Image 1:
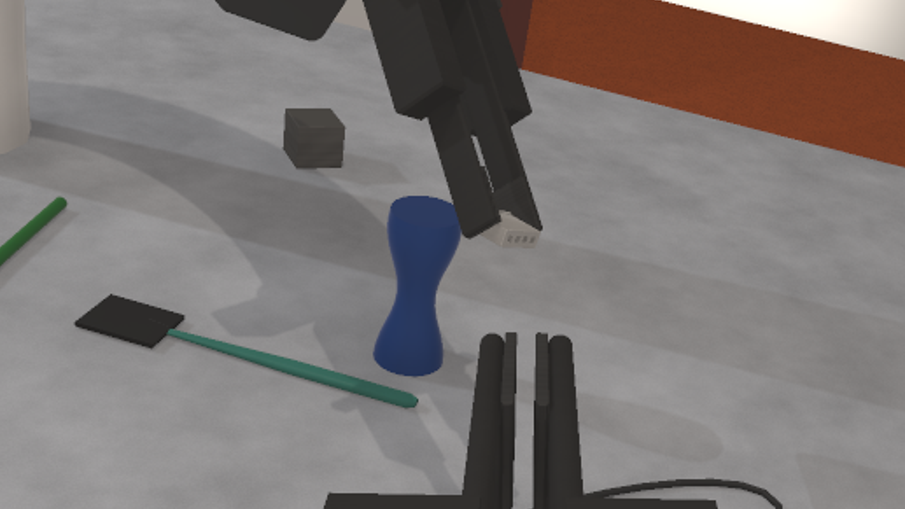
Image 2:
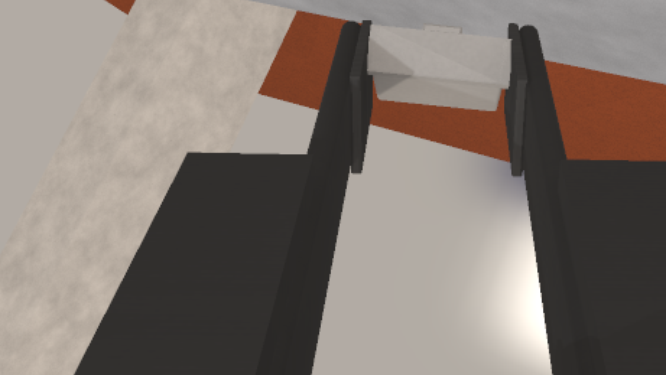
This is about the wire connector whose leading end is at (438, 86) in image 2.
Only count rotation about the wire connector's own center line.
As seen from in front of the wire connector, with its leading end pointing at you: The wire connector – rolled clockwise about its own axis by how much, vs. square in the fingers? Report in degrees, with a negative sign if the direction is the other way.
-5
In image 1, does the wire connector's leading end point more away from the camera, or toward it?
toward
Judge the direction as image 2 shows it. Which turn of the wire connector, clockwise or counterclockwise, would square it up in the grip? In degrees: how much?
counterclockwise, 5°
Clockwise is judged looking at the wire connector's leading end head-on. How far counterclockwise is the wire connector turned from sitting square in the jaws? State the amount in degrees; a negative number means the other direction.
+5
